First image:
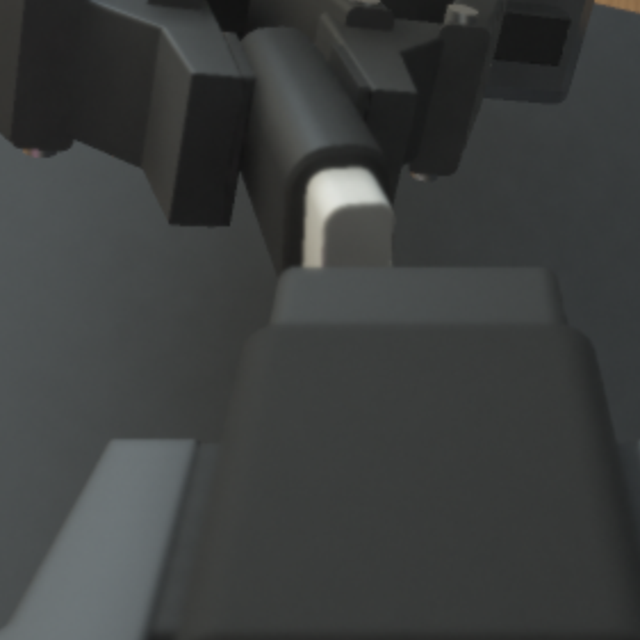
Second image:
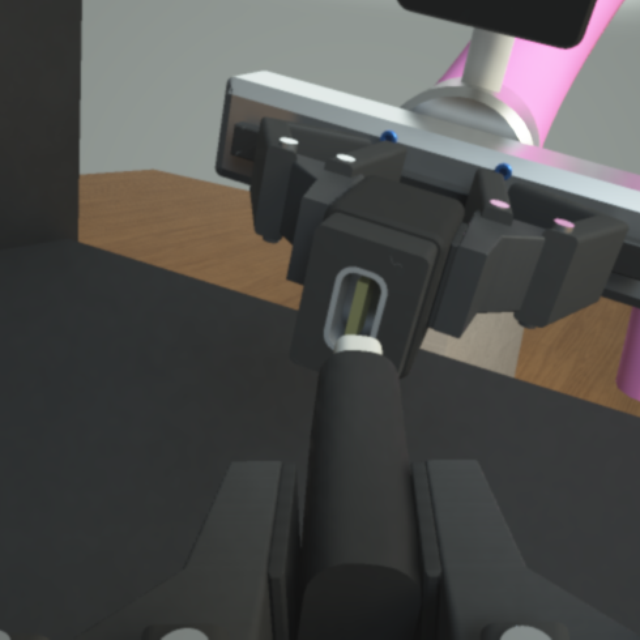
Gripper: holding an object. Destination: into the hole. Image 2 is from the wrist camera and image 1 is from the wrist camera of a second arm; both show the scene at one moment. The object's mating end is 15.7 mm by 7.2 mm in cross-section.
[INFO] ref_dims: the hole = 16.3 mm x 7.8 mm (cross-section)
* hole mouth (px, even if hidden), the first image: (418, 424)
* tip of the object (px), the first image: (356, 273)
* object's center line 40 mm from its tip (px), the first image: (279, 108)
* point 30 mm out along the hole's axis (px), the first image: (418, 235)
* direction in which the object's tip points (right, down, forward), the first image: [0.30, 0.40, -0.87]
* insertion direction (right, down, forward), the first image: [0.00, 0.40, -0.92]
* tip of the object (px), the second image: (353, 378)
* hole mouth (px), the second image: (354, 313)
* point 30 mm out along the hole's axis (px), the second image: (296, 397)
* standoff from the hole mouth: 21.5 mm
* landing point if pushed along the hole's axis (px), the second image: (386, 321)
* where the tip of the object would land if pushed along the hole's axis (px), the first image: (343, 417)
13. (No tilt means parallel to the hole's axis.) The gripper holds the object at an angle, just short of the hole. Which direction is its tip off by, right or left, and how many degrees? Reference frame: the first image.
Right, 17.2 degrees
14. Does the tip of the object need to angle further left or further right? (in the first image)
Further left
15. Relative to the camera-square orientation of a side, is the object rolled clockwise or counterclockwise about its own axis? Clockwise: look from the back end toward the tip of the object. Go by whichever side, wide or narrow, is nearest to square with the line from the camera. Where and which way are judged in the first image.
counterclockwise
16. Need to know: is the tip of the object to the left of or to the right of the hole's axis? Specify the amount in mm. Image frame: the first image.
left, 6.2 mm
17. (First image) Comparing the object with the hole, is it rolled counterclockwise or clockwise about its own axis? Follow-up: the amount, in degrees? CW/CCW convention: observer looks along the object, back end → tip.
counterclockwise, 4.8°
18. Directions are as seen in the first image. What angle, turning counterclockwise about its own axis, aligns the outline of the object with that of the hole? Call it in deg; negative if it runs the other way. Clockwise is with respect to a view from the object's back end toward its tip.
-4.8
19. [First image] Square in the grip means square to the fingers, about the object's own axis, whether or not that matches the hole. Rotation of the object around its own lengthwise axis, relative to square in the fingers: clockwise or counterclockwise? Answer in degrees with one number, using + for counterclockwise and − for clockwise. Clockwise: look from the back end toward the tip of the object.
-8.0
